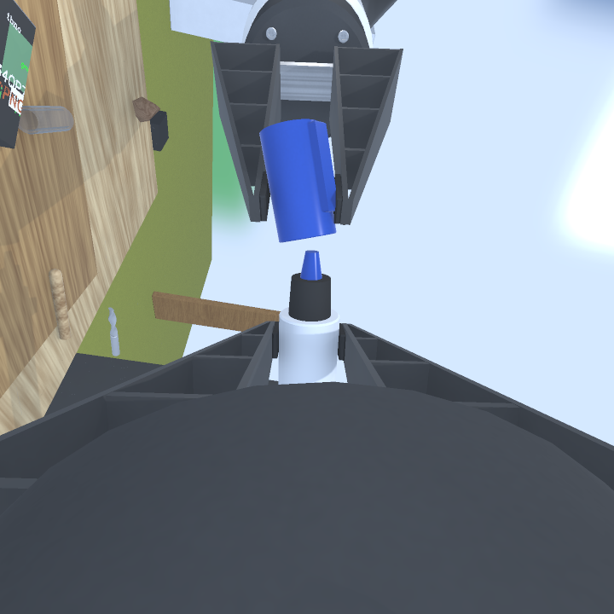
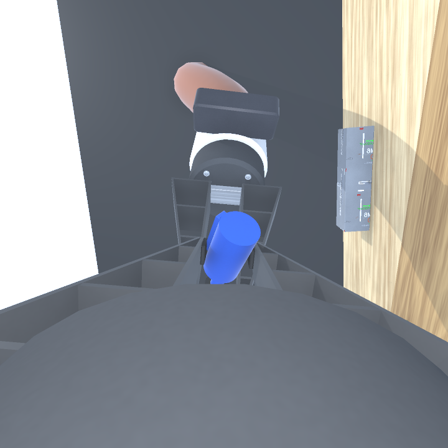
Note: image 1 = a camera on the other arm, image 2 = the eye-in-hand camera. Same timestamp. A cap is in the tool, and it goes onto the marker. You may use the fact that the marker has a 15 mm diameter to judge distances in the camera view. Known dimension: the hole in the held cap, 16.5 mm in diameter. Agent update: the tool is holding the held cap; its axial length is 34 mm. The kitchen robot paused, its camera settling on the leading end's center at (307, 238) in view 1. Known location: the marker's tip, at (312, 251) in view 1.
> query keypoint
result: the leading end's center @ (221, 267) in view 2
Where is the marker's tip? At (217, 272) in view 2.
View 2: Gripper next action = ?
Swing the cap's rear end 12° left and 9° away from the camera, pivoting on its leading end. Shift the cap 1.6 mm left. Then guide it straight on.
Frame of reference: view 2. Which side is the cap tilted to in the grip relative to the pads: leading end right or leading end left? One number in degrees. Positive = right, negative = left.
-12
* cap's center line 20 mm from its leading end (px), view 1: (297, 175)
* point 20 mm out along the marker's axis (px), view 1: (314, 189)
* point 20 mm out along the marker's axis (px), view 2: (219, 246)
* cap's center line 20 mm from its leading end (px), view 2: (231, 246)
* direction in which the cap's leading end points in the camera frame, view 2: [-0.25, 0.62, 0.75]
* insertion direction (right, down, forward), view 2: [-0.06, 0.76, 0.65]
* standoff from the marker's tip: 4.5 mm
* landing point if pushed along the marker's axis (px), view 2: (220, 272)
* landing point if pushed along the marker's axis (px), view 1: (307, 251)
